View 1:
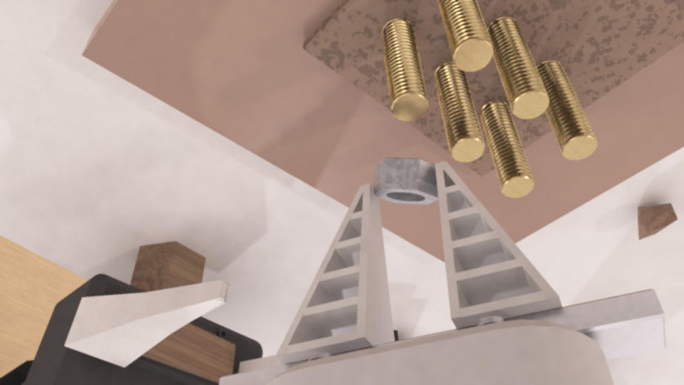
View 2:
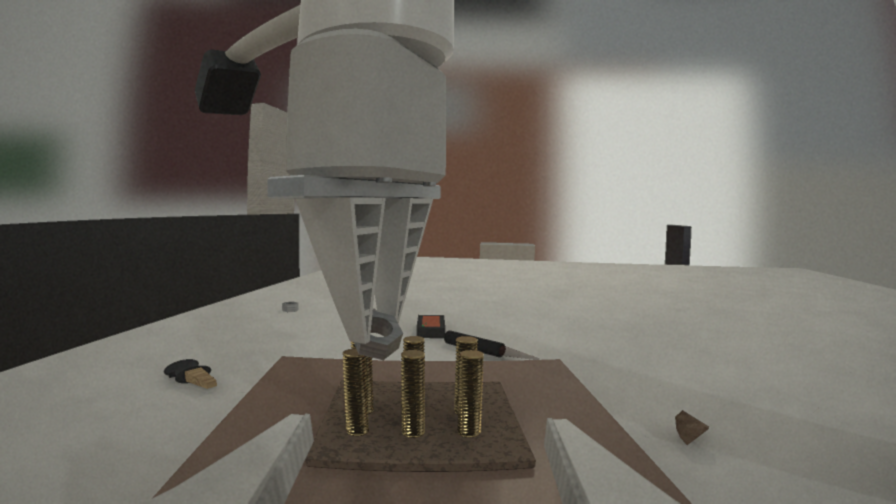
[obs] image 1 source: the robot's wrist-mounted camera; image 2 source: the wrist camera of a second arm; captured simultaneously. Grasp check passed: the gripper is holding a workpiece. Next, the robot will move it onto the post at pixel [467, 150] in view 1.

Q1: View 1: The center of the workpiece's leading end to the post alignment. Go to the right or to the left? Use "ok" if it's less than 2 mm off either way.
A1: Right
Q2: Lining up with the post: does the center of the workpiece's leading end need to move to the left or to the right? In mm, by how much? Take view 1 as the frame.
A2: Right, 16.6 mm
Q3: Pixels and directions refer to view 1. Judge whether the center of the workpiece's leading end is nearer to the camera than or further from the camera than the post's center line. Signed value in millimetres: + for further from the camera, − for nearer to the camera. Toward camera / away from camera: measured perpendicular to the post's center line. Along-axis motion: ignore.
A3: -5.9
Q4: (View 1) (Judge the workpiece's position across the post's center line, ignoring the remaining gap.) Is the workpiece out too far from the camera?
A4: No
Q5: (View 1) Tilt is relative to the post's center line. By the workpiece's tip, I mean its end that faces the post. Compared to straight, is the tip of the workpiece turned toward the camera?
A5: Yes
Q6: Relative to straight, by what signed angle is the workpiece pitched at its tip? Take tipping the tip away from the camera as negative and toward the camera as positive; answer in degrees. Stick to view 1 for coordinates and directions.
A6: +27°
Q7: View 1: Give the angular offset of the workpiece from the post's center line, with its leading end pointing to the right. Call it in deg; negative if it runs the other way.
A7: 15
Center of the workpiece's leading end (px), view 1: (408, 166)
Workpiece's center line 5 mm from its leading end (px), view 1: (407, 184)
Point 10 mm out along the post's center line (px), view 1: (474, 176)
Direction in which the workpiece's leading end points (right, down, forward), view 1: [0.12, -0.97, 0.22]
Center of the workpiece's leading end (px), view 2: (374, 342)
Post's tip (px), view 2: (412, 353)
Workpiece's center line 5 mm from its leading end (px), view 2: (377, 333)
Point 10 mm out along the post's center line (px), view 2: (413, 329)
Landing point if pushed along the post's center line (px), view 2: (375, 361)
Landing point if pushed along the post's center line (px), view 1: (406, 147)
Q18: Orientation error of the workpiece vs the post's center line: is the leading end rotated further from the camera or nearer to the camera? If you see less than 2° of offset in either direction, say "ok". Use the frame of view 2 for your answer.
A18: Further
